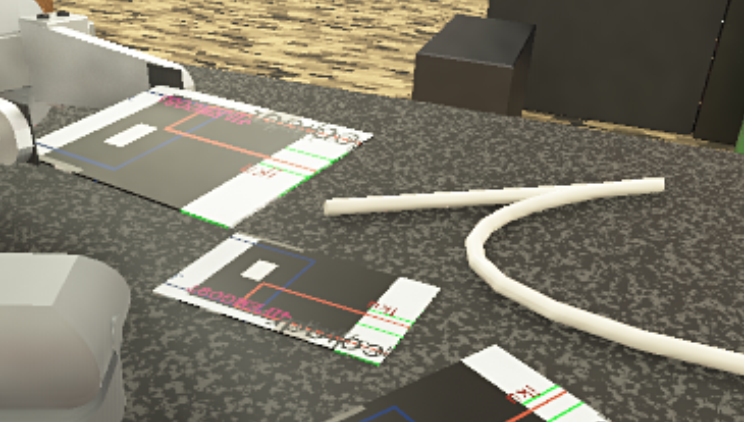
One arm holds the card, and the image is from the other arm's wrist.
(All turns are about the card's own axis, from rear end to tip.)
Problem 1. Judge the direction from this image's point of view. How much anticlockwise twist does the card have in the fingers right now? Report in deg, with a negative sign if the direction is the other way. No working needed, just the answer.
9
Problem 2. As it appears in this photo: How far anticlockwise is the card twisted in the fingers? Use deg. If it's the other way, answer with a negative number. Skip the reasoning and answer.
9
